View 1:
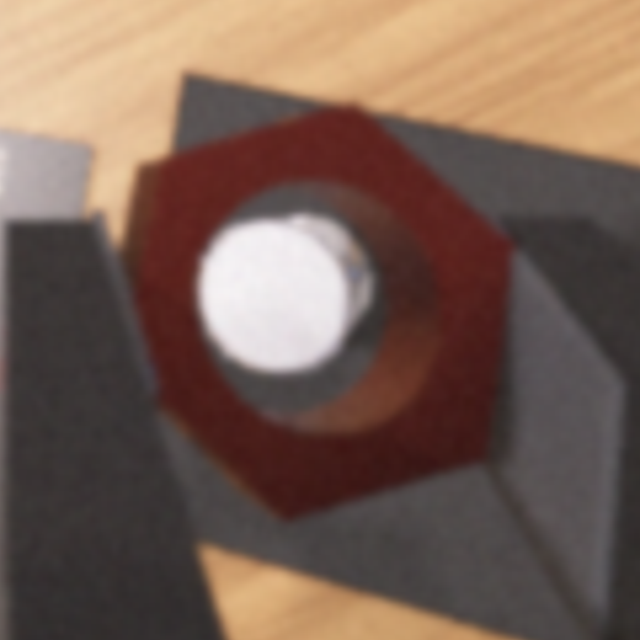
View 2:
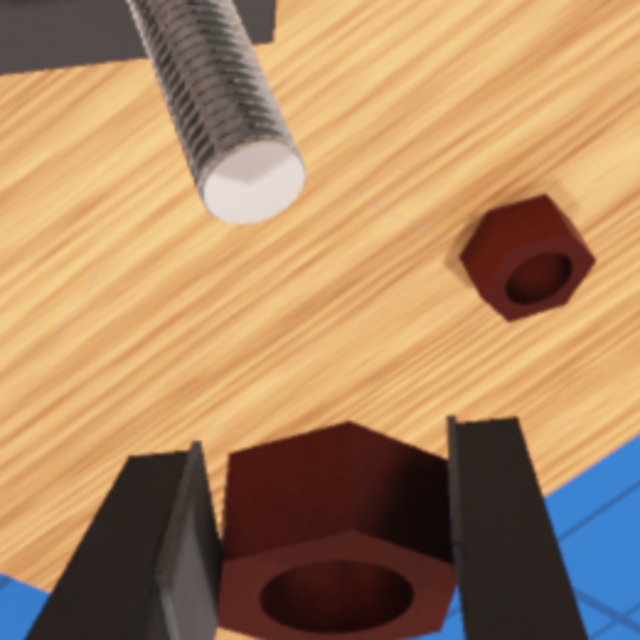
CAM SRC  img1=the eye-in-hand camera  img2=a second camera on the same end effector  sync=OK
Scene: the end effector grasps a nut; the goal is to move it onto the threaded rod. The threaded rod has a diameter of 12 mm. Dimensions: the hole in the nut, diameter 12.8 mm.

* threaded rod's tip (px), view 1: (273, 296)
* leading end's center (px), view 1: (276, 297)
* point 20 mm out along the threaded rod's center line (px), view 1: (248, 308)
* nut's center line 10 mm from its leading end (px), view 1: (319, 305)
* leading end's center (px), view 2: (335, 489)
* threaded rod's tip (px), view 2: (254, 185)
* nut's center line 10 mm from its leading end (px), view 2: (336, 596)
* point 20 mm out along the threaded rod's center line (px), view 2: (310, 323)
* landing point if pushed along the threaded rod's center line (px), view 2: (226, 205)
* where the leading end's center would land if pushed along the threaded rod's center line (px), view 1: (315, 276)
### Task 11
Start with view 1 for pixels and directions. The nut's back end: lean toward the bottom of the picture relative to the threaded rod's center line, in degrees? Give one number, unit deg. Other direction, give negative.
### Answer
-0.5
